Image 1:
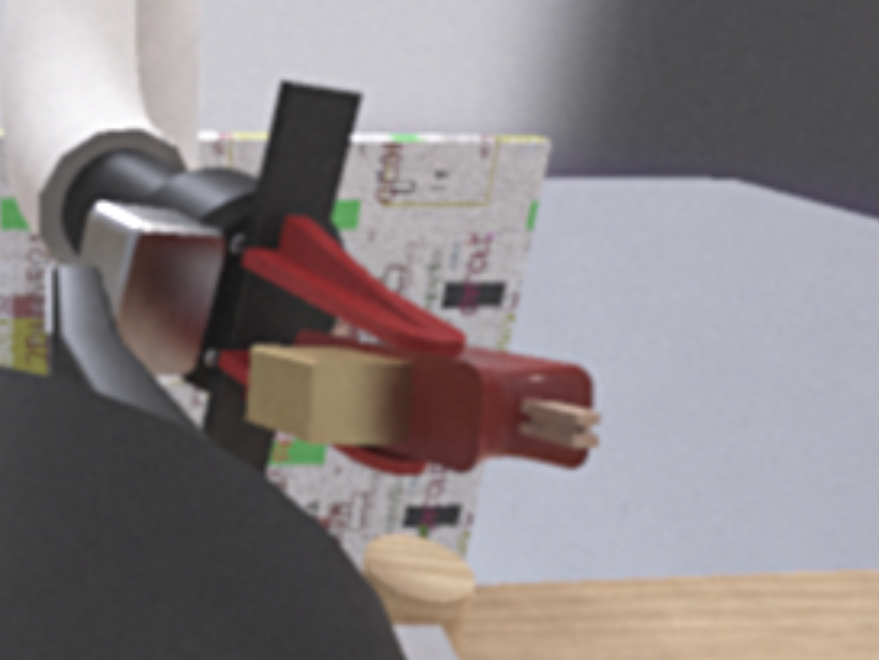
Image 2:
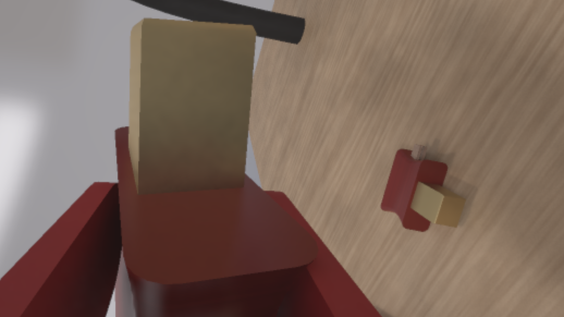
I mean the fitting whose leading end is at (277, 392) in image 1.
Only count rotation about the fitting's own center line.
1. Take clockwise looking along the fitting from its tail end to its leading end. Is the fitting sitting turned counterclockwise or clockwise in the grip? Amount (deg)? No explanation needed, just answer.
Clockwise, 15°

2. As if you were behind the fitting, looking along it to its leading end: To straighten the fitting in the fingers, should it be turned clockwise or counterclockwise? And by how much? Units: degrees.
Counterclockwise, 15°
